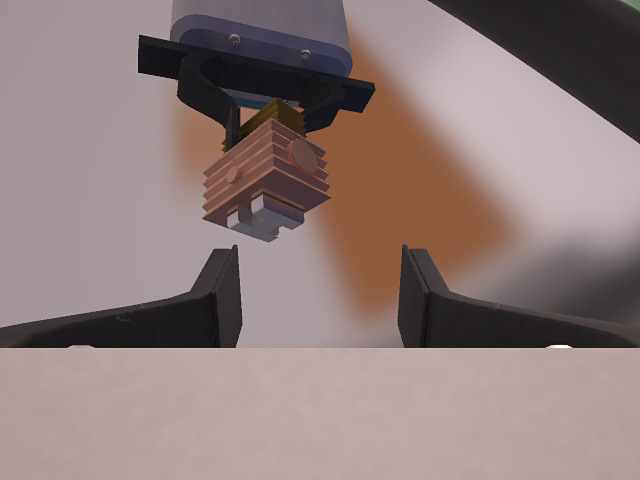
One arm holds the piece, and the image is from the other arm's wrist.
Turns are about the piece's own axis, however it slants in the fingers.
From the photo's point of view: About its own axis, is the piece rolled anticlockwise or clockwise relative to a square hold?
clockwise
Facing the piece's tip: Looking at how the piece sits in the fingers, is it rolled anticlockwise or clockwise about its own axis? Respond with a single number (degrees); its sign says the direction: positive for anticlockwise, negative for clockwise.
-27
